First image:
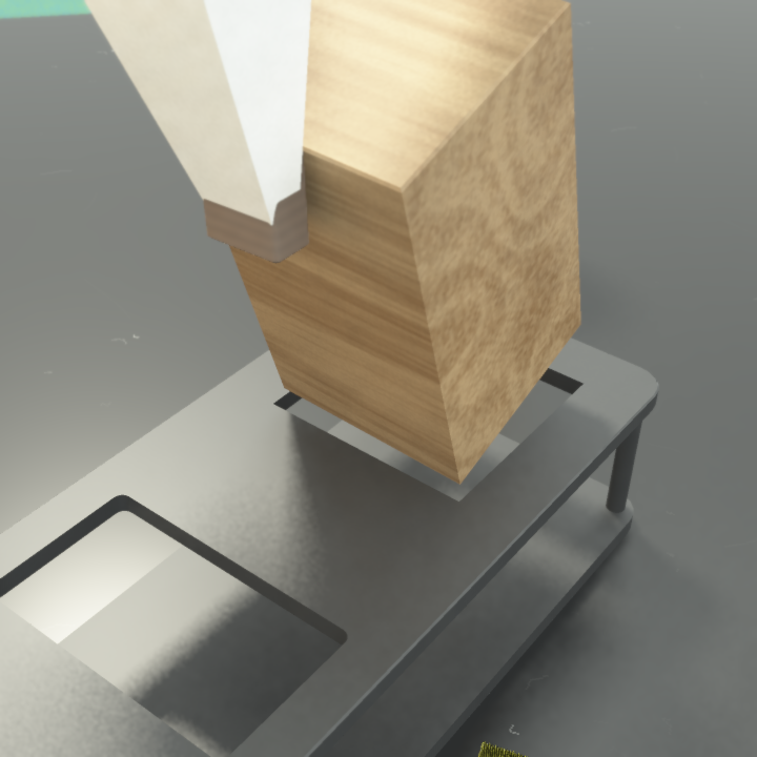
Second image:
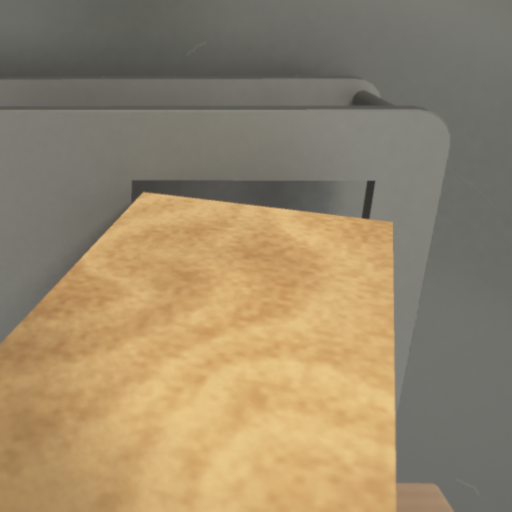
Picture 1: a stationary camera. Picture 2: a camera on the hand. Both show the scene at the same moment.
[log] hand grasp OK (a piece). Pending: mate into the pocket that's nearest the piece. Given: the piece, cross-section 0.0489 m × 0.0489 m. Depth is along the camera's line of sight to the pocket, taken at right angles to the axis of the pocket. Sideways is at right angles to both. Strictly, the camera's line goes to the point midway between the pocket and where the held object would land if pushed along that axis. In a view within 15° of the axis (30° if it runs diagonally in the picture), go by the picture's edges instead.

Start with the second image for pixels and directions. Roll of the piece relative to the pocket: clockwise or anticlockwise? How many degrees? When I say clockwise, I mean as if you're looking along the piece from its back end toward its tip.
0°
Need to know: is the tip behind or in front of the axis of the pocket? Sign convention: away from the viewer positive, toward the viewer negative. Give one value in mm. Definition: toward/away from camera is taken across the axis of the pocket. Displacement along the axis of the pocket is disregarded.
-0.1
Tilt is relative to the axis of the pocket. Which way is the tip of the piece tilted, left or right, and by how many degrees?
Right, 19 degrees
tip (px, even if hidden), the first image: [432, 357]
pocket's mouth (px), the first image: [430, 393]
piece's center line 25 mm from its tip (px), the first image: [418, 288]
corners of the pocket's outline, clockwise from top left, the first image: [272, 403], [407, 305], [583, 383], [459, 501]
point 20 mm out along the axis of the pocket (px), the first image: [434, 323]
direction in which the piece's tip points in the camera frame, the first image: [0.15, 0.57, 0.81]
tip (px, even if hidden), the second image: [251, 311]
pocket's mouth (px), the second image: [244, 289]
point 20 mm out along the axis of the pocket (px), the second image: [260, 333]
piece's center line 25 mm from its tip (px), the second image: [227, 378]
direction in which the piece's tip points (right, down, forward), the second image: [0.35, -0.40, 0.84]
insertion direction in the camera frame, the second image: [0.02, -0.39, 0.92]
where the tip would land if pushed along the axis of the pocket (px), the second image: [243, 288]
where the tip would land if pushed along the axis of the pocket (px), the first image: [430, 393]
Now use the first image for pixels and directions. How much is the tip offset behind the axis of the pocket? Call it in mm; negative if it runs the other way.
-0.2
